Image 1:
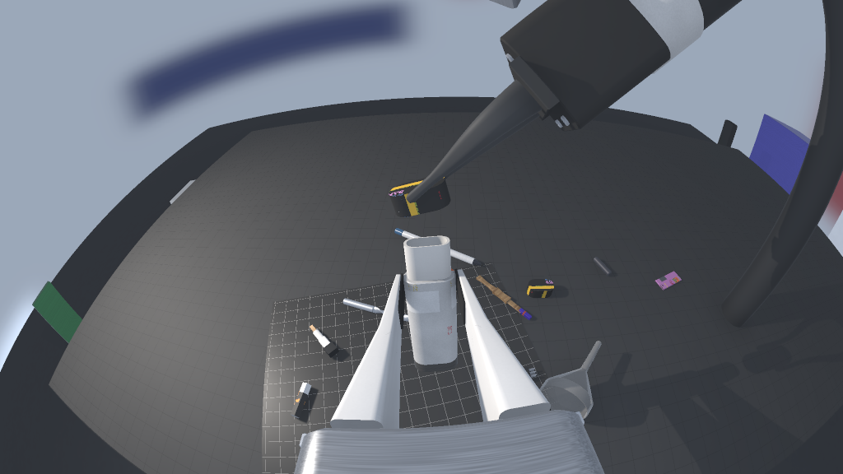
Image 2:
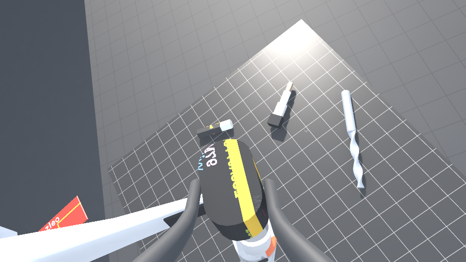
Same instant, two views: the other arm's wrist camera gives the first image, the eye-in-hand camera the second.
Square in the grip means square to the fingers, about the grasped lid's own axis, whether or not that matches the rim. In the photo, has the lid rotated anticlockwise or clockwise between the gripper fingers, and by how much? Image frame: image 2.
It has rotated 11° anticlockwise between the fingers.
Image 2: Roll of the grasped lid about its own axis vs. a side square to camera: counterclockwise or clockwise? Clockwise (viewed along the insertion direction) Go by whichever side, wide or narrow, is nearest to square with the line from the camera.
clockwise
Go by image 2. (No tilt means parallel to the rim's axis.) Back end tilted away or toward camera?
away
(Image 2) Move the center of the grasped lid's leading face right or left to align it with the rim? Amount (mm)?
2.0 mm right
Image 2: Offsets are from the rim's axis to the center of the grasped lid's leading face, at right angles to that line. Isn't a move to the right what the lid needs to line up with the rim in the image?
Yes
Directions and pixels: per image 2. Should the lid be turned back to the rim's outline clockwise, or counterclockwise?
counterclockwise
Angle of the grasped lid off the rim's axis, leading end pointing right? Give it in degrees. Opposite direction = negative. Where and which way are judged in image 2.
8
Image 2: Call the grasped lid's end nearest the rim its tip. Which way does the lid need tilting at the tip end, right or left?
Left
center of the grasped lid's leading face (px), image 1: x=423, y=206
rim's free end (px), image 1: x=426, y=241
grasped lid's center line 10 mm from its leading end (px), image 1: x=418, y=190
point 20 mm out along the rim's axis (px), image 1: x=424, y=210
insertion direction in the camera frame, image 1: [0.07, 0.91, 0.41]
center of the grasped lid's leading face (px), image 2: x=238, y=196
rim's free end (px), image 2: x=246, y=212
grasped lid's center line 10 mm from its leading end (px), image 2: x=230, y=183
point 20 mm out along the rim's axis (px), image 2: x=244, y=198
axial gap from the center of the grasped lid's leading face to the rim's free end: 22.8 mm
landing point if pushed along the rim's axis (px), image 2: x=242, y=213
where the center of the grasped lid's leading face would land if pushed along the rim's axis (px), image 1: x=426, y=242
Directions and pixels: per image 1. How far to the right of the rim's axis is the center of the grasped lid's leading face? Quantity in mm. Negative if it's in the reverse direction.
-0.4
